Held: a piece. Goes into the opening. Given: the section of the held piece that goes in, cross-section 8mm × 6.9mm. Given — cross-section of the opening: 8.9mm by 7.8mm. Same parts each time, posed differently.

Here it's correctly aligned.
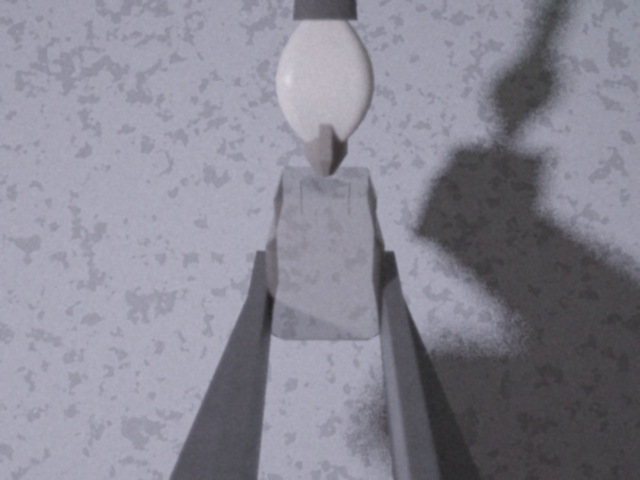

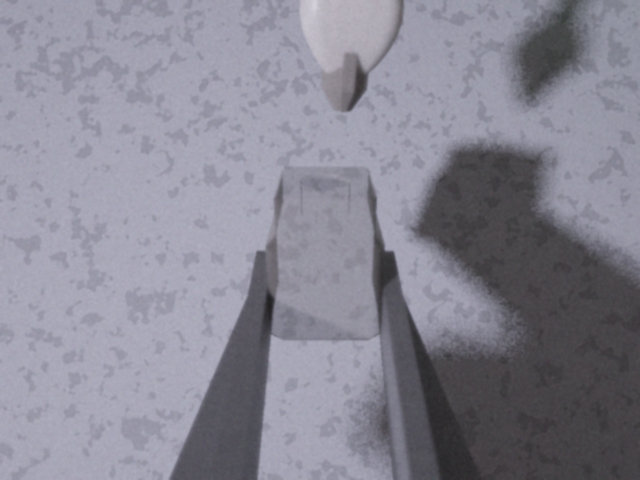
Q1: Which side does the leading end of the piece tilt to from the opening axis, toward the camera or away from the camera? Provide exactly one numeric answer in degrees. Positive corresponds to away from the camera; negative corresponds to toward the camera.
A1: 1
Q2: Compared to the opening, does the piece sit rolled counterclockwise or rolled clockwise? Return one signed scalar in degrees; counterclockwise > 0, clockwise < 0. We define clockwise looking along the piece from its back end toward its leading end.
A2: 4
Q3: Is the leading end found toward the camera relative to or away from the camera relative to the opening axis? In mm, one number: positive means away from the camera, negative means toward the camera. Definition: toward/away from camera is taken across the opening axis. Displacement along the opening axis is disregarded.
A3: 1.3
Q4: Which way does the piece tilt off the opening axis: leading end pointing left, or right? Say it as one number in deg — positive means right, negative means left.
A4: -4
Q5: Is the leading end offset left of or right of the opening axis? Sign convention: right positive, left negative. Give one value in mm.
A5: 2.5
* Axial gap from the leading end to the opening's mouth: 10.6 mm

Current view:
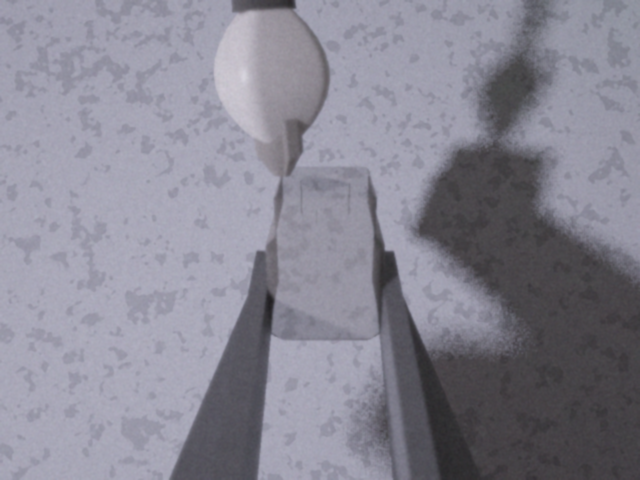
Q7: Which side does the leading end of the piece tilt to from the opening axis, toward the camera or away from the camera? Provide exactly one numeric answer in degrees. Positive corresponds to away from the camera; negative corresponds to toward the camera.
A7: 0
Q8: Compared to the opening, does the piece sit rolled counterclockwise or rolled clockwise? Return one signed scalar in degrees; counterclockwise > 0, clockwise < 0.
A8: 31
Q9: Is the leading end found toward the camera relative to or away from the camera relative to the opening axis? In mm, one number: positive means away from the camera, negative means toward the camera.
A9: -4.1
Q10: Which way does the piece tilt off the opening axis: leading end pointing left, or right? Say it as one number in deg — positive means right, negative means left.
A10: 4
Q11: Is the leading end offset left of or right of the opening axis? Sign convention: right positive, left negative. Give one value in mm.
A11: -6.5
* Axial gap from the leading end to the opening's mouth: 2.3 mm

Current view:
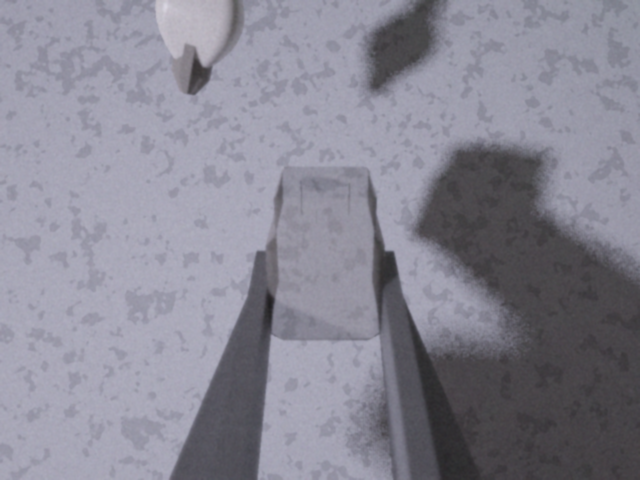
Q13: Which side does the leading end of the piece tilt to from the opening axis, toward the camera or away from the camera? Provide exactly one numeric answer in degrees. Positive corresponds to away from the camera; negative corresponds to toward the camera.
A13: -1
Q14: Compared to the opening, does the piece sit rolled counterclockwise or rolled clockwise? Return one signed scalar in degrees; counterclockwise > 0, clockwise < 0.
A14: 0
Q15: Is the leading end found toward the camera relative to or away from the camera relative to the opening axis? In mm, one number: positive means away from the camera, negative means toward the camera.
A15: 22.1
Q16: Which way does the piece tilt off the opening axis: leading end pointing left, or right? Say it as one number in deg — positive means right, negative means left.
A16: -17
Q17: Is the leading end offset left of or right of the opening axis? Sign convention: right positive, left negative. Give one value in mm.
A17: -22.0
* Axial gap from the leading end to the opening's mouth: 10.8 mm

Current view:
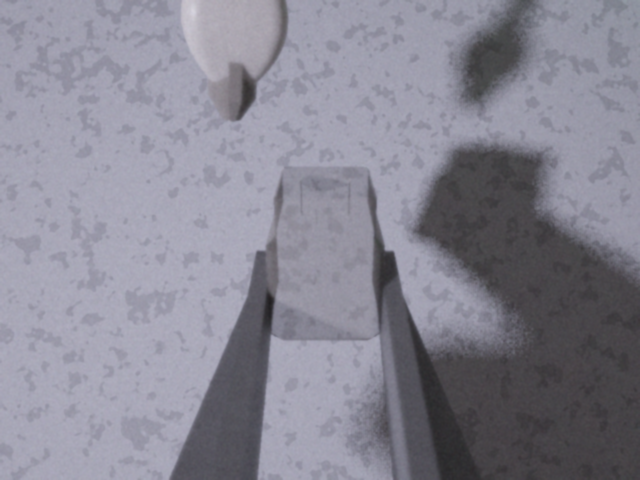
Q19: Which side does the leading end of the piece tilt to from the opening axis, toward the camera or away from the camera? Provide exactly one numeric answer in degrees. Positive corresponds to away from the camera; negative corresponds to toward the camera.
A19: 3
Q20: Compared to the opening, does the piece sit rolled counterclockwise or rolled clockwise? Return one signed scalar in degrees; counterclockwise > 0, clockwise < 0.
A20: 13
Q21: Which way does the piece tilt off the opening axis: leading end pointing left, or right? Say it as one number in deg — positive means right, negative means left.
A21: -6
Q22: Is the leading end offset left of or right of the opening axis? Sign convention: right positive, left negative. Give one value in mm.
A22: -13.8
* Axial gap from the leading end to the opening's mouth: 9.7 mm

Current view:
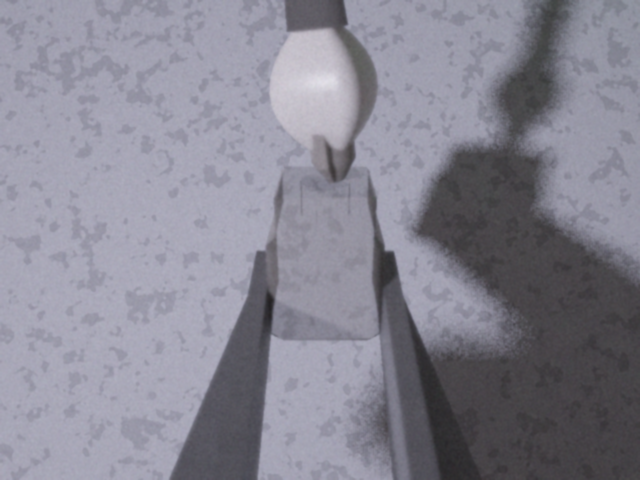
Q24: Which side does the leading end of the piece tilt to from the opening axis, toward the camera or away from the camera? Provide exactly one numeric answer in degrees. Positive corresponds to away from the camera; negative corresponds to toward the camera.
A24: 4
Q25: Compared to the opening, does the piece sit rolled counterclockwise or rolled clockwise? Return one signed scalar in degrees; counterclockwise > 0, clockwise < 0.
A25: -22
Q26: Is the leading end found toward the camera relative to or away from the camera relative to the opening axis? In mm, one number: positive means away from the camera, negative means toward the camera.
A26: -0.4
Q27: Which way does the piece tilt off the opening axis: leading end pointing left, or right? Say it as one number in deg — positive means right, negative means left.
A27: 7
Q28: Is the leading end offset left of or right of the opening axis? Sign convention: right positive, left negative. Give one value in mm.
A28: 1.7
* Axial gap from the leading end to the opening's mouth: 0.4 mm

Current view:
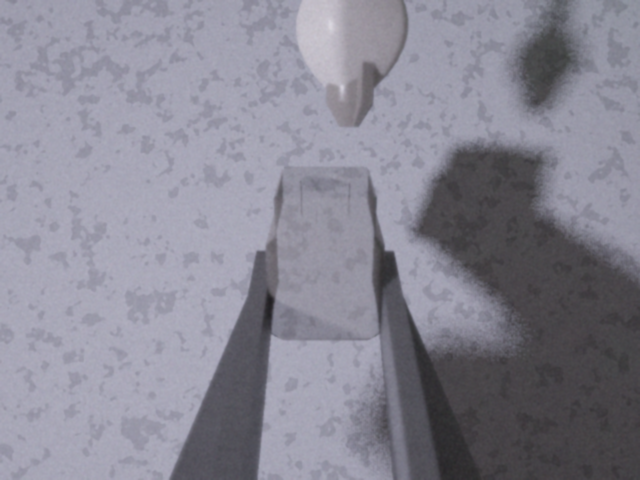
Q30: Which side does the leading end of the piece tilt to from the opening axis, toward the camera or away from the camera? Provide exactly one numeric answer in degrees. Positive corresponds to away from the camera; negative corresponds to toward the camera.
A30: -13
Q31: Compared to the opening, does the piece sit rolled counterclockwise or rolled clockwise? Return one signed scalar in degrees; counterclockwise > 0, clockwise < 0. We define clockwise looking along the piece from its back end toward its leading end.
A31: 29
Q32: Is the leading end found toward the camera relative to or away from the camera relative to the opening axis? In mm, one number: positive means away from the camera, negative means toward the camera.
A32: -1.7
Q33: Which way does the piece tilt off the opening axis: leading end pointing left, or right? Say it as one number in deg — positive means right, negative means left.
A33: -1
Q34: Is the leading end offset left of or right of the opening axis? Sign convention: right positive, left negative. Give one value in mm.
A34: 3.5
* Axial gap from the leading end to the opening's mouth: 8.6 mm

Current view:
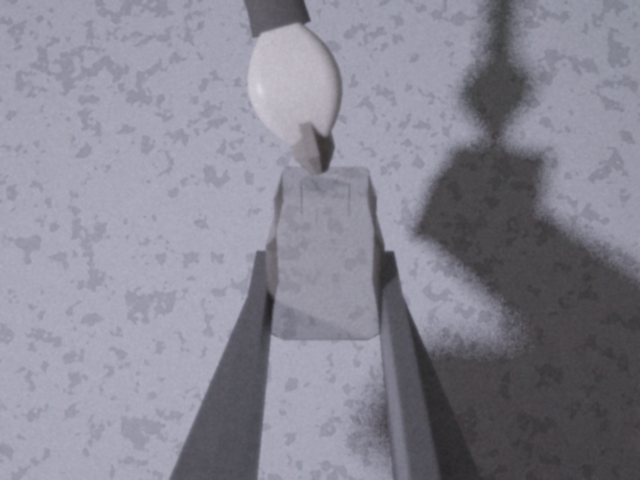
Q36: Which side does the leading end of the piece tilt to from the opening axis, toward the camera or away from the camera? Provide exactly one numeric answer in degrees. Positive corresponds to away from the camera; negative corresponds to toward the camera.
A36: -5
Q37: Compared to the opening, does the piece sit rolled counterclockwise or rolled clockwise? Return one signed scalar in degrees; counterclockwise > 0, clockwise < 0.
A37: 0
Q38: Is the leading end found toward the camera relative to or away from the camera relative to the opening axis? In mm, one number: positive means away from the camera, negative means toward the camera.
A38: 2.0
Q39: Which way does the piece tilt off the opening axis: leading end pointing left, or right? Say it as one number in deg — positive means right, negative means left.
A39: 15
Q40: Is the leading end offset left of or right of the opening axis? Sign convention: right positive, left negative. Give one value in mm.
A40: -0.9
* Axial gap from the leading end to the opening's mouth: 0.7 mm
